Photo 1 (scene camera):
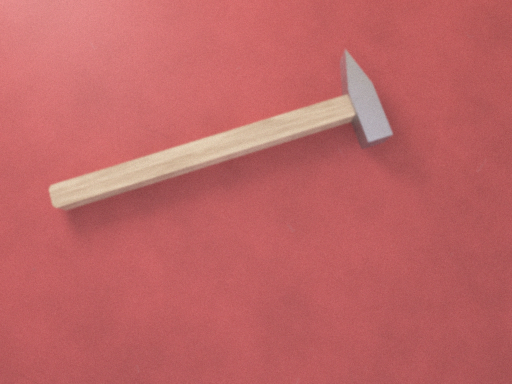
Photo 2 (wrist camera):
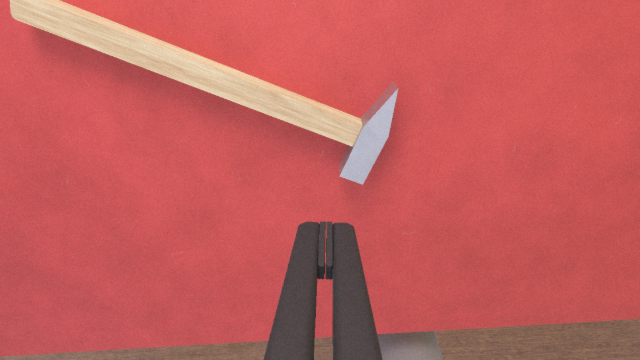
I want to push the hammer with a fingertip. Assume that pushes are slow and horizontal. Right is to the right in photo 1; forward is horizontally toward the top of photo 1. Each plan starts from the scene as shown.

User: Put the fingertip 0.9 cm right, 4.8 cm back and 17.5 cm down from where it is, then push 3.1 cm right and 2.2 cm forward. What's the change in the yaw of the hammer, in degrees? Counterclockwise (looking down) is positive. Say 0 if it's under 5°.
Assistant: 0

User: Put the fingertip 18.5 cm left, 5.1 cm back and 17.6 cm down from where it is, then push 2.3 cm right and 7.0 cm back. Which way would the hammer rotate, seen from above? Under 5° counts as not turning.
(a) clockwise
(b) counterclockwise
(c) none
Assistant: b

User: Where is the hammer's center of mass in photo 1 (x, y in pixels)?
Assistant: [336, 114]

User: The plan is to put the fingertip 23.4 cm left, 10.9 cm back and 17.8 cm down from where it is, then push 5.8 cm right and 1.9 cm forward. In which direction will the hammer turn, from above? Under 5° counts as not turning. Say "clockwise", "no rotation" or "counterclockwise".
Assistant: no rotation

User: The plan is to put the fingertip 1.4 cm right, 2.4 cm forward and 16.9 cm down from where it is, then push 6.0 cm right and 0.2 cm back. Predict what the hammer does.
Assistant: It slides, and turns clockwise by about 35° (seen from above).

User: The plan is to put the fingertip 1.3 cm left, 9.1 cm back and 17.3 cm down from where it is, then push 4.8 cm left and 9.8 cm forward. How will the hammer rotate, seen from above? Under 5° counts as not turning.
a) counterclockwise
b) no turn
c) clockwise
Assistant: c

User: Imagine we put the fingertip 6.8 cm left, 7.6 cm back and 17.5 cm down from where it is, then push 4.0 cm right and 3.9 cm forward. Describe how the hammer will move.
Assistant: It slides, and turns clockwise by about 15° (seen from above).

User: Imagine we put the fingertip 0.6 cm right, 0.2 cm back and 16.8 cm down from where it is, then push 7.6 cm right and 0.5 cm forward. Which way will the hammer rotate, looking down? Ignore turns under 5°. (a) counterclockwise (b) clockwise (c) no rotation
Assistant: b

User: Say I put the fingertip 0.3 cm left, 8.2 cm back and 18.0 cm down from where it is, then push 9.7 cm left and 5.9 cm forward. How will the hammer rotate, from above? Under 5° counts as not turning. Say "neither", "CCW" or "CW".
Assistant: CW

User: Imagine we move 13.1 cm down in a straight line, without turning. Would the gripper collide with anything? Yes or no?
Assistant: No
